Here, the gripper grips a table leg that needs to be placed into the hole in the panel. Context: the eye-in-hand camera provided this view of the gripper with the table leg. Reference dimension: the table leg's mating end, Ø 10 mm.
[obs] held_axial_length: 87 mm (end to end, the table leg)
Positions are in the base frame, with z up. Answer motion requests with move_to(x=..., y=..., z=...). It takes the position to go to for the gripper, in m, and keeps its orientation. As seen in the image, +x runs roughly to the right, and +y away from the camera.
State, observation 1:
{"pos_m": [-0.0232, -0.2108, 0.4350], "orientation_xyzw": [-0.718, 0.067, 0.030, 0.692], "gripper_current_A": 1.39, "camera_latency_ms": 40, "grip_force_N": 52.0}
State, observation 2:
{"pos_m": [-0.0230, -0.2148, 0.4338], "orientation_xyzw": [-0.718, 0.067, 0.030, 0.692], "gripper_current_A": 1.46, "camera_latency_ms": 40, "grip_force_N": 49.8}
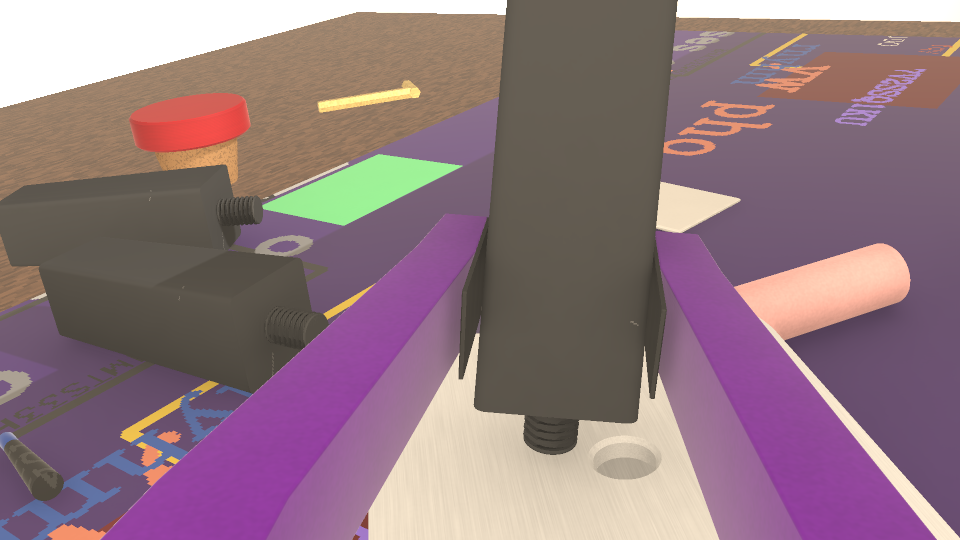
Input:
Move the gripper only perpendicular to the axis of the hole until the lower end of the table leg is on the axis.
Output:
move_to(x=-0.0100, y=-0.2187, z=0.4338)

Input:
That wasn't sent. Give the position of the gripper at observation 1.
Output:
[-0.0232, -0.2108, 0.4350]

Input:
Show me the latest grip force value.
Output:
49.8 N

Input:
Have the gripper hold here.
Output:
move_to(x=-0.0230, y=-0.2148, z=0.4338)
